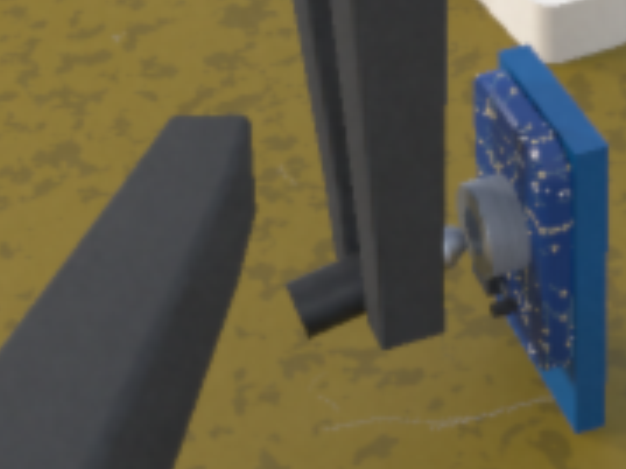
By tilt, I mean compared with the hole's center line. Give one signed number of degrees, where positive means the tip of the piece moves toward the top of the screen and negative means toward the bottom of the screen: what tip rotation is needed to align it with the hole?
-9

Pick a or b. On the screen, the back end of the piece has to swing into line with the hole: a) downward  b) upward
b

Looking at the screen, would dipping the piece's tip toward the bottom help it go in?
Yes

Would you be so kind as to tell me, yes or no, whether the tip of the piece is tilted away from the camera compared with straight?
No
